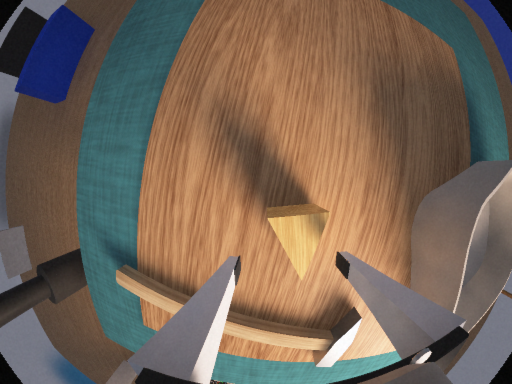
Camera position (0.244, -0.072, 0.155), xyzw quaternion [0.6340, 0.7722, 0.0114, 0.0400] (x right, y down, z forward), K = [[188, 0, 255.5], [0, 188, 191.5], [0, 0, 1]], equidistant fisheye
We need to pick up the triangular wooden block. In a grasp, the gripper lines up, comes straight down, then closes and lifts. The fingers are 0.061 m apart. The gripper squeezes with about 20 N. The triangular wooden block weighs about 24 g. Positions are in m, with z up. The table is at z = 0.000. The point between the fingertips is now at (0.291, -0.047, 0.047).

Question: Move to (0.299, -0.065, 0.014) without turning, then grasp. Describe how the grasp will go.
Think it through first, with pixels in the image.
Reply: Open fingertips: (222, 248) and (297, 247)
Their height above the table: 0.014 m
Way in: a finger hits the triangular wooden block at (306, 256).
Answer: A finger hits the triangular wooden block on the way in.

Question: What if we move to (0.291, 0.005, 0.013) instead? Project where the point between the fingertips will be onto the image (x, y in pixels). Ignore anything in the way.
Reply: (342, 252)

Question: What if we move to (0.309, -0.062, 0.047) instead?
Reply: (260, 282)

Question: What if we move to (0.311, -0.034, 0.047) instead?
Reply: (300, 290)

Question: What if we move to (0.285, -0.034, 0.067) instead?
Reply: (320, 270)

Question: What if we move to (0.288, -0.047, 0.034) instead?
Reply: (288, 249)

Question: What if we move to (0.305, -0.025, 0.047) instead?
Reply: (316, 284)
